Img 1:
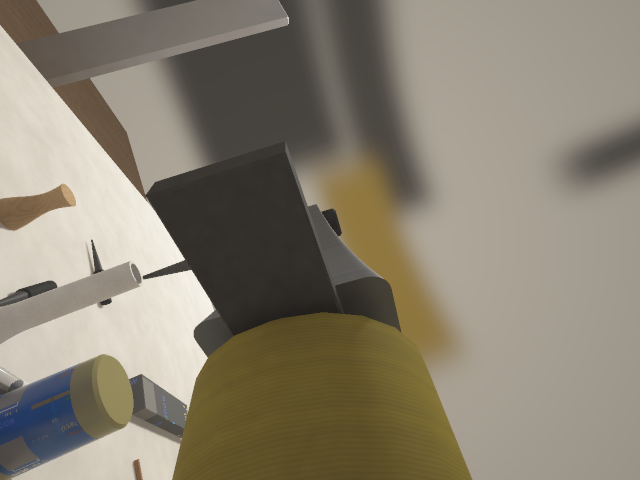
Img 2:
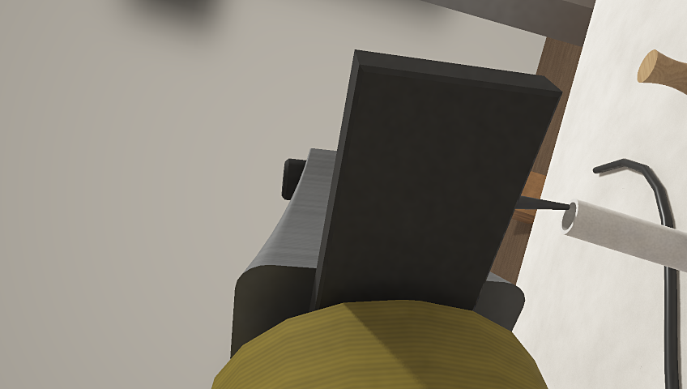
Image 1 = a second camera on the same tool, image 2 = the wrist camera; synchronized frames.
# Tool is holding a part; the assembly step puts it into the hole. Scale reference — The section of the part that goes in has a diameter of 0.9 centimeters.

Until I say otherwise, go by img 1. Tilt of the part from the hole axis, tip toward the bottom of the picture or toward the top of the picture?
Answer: Up

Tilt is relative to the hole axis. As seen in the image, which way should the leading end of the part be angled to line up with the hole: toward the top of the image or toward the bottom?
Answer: bottom

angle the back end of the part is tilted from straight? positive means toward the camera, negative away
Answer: +16°

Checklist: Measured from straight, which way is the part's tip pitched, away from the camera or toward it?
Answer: The tip is pitched 16° away from the camera.

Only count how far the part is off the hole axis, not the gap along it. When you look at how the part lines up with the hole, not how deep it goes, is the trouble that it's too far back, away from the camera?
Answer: Yes

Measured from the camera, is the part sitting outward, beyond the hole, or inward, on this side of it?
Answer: Outward
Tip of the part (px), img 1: [143, 277]
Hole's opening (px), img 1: [136, 273]
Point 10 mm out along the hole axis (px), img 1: [158, 265]
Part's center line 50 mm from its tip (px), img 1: [247, 247]
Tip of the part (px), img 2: [568, 207]
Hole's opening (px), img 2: [568, 216]
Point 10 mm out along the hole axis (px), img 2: [538, 207]
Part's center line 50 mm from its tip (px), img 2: [418, 192]
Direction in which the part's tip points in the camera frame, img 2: [0.98, 0.10, 0.15]
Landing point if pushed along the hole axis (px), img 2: [573, 208]
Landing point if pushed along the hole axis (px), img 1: [139, 279]

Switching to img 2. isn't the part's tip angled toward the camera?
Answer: no

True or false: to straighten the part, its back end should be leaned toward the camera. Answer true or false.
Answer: false
